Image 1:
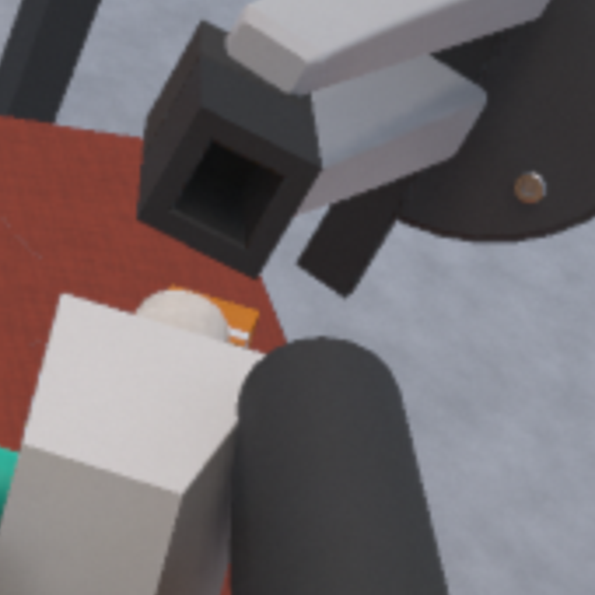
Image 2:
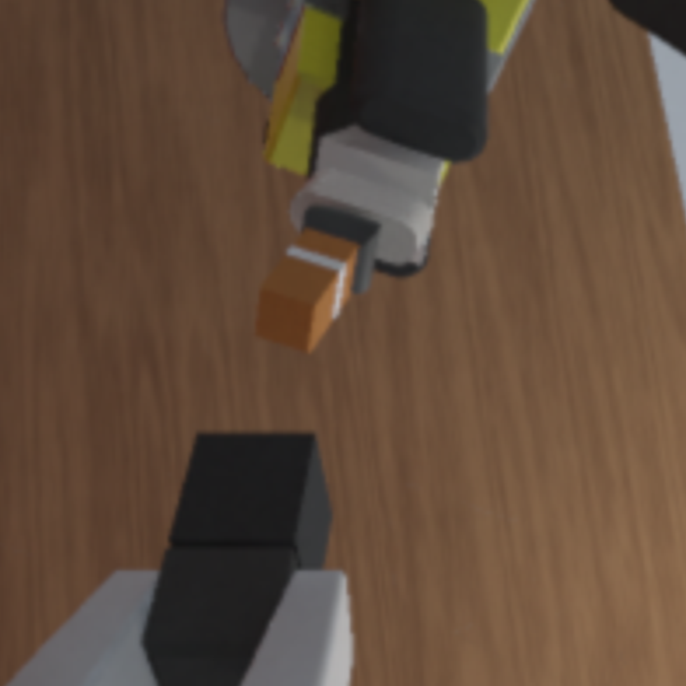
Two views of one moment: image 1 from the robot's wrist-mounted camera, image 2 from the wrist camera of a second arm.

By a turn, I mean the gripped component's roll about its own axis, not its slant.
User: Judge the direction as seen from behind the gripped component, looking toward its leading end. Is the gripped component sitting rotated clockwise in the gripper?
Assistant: Yes
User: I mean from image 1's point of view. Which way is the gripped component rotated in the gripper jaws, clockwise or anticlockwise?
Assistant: Clockwise
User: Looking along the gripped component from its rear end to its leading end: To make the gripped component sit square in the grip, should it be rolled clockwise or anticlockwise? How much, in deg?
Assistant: 14° anticlockwise
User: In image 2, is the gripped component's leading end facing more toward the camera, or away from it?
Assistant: Toward
